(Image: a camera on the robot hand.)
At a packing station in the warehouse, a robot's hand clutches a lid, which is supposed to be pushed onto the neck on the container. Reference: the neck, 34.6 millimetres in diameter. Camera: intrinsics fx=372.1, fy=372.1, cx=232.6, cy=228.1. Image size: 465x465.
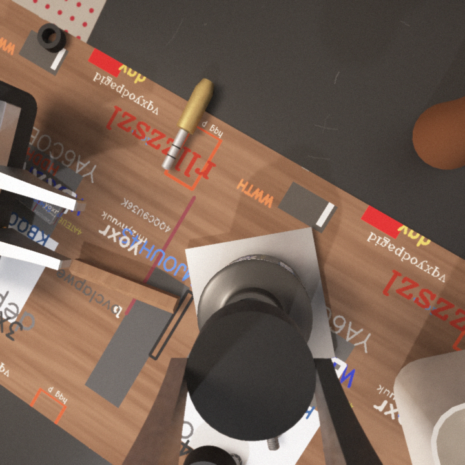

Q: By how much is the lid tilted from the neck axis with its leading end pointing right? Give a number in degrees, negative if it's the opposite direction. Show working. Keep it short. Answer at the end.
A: Leading end at (250, 356)
10 mm back along its center line: (250, 366)
If it were straight, that would be at (248, 366)
The difference has a component of 2.4 px right
At about 2.98 px/mm, that's 2.4 / 2.98 = 0.8 mm
Its rear end leans asin(0.8 / 10) = 5° that way, so its leading end points left
=> -5

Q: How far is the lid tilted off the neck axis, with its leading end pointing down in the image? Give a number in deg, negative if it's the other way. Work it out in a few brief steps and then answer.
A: Leading end at (250, 356)
10 mm back along its center line: (250, 366)
If it were straight, that would be at (248, 366)
The difference has a component of 0.0 px up in the image
At about 2.98 px/mm, that's 0.0 / 2.98 = 0.0 mm
Its rear end leans asin(0.0 / 10) = 0° that way
=> 0

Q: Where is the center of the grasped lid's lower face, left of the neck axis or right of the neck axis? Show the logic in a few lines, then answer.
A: Leading end at (250, 356), neck at (251, 325)
Gap along the axis ≈ 55.5 mm
Pushed straight on, it lands at (258, 319)
Its miss has a component of 7.5 px right
Scale that way ≈ 1.96 px/mm
Offset = 7.5 / 1.96 = 3.8 mm
=> Right
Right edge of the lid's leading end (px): (306, 356)
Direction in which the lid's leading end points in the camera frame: [0.04, 0.00, 1.00]
